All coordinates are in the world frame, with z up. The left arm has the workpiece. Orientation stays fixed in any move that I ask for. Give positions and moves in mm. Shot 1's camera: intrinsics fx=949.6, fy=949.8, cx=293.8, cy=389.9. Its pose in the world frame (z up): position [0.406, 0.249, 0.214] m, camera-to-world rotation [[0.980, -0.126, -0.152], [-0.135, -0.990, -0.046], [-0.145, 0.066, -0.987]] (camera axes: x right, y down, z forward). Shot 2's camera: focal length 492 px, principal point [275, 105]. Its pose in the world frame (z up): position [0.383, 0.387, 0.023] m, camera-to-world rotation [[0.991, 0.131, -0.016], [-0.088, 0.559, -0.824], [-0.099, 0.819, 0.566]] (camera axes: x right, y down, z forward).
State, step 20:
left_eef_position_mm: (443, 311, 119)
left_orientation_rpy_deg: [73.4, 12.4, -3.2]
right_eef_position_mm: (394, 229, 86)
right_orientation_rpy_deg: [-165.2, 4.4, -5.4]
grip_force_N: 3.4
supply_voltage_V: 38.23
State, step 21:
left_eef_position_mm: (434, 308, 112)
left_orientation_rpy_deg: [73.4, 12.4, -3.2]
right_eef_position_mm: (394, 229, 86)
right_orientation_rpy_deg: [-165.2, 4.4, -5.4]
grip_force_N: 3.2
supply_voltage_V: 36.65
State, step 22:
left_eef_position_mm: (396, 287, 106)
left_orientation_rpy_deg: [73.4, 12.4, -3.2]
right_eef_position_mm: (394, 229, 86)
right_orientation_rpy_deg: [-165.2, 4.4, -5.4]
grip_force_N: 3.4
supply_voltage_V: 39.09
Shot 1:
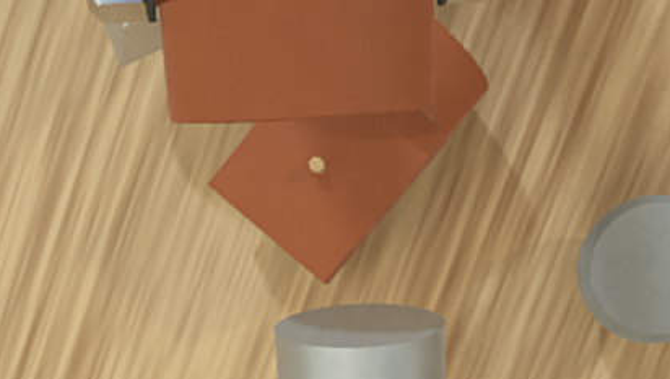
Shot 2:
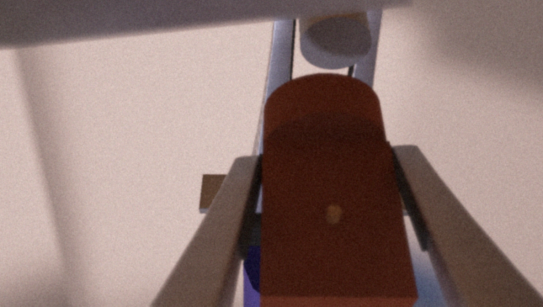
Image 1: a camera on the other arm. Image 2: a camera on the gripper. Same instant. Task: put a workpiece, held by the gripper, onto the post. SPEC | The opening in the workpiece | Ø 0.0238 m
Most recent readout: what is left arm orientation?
[73.4, 12.4, -3.2]
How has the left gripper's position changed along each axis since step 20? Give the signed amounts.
(-47, -24, -13)
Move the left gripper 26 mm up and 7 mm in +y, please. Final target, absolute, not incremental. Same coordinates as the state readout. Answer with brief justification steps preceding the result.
Now at (396, 287, 106)
Move by (0, 7, 26)
x: 396 + 0 = 396
y: 287 + 7 = 294
z: 106 + 26 = 132
Final answer: (396, 294, 132)
